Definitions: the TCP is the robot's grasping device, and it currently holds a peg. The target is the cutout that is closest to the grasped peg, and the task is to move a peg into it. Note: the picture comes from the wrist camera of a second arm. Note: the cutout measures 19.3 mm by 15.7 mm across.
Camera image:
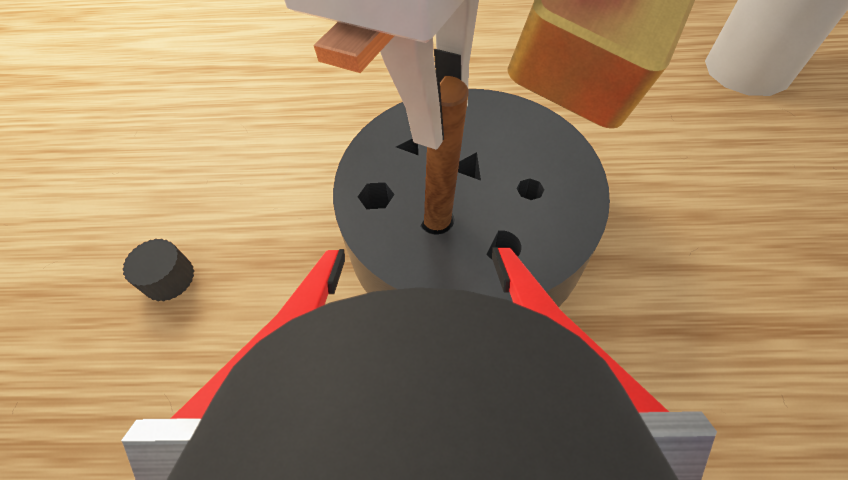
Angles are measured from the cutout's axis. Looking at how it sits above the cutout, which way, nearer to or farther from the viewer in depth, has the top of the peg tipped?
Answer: Toward the viewer

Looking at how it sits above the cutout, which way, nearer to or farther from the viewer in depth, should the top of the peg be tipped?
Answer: Away from the viewer

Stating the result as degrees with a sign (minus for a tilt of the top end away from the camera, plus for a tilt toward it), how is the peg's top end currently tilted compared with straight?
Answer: +3°

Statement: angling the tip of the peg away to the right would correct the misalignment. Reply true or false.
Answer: true

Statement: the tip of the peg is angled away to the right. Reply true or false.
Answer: false

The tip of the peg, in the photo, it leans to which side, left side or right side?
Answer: left
